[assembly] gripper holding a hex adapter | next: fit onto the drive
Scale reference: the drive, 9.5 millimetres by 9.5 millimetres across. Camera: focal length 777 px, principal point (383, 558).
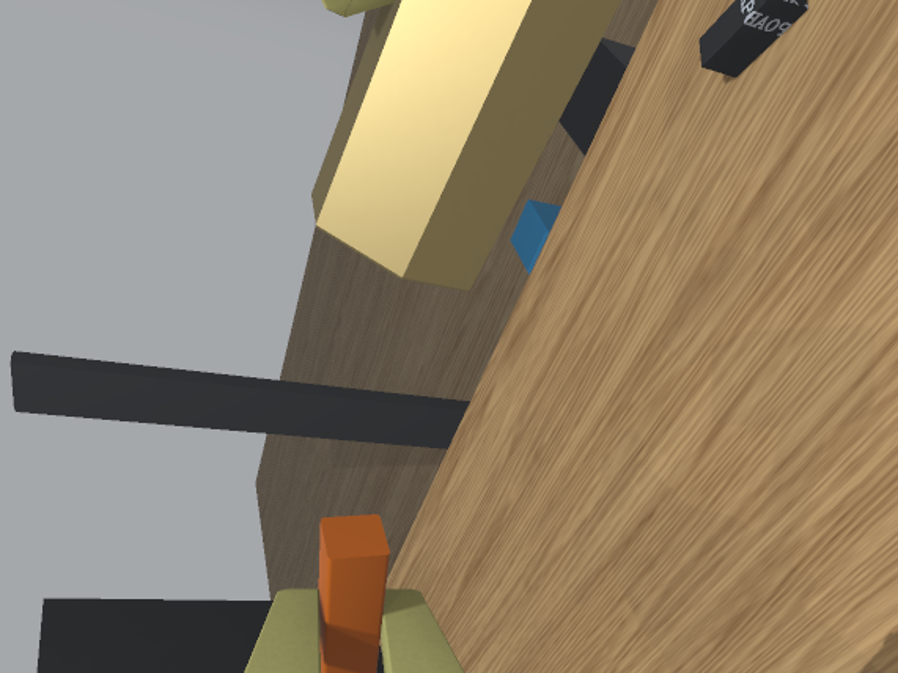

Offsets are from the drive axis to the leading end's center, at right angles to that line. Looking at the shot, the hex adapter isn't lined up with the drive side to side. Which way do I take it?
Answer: Left

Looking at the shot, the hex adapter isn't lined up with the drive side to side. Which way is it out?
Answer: Right

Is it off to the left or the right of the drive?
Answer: right

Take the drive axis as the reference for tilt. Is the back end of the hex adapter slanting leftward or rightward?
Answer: It slants rightward.

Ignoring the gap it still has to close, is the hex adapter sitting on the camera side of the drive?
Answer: Yes

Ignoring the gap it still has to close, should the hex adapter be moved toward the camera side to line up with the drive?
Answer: No

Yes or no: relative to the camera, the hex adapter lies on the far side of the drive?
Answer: No

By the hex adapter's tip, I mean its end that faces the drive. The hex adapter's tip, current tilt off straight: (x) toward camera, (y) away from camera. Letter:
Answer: x

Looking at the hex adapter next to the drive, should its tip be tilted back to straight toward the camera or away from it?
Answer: Its tip should be tilted back away from the camera.
